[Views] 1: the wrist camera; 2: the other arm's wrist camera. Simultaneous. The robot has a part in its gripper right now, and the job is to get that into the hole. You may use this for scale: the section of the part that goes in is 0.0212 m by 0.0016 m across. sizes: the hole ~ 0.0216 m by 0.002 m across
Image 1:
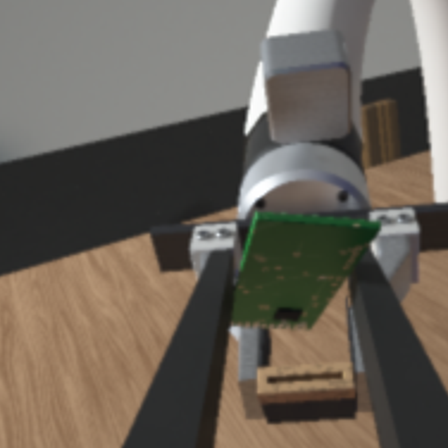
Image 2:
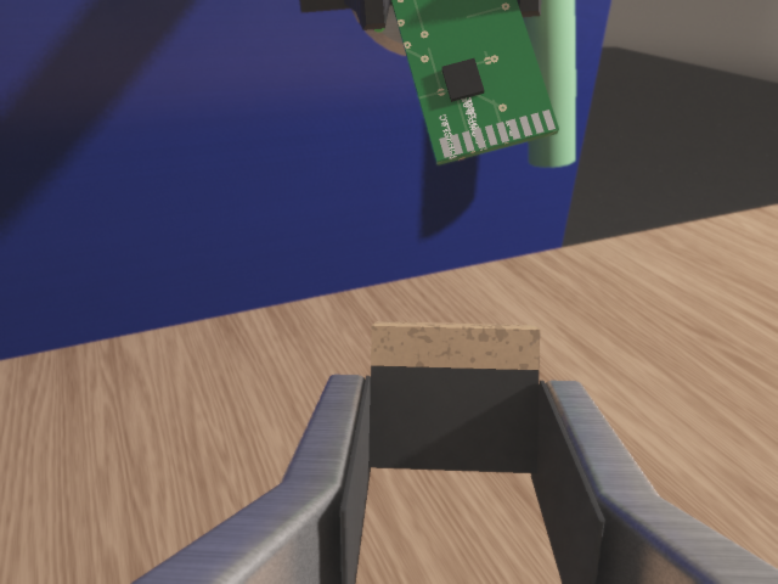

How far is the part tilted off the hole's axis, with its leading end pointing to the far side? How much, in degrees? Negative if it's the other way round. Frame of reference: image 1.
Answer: +14
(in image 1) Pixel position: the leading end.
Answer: [268, 325]
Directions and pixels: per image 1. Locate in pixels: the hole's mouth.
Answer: [305, 377]
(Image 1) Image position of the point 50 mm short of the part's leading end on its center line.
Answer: [309, 241]
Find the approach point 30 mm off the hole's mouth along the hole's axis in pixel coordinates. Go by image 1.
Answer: [295, 327]
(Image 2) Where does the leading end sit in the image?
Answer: [497, 148]
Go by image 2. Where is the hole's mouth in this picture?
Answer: [453, 324]
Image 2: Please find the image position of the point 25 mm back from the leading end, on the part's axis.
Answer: [459, 22]
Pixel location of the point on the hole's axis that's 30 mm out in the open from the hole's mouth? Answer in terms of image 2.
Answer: [457, 149]
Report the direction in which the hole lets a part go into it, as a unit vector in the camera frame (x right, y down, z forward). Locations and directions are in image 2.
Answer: [-0.02, 1.00, 0.00]
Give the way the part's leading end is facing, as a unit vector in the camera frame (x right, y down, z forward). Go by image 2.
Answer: [0.24, 0.95, -0.21]
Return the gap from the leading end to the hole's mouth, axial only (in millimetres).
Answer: 30.1 mm
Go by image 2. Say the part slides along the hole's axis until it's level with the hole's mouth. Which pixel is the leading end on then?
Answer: [494, 325]
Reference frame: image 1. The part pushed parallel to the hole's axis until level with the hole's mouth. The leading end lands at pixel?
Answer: [281, 375]
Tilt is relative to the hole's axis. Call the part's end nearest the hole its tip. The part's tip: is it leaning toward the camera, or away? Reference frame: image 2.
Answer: toward
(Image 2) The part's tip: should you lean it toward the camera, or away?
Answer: away
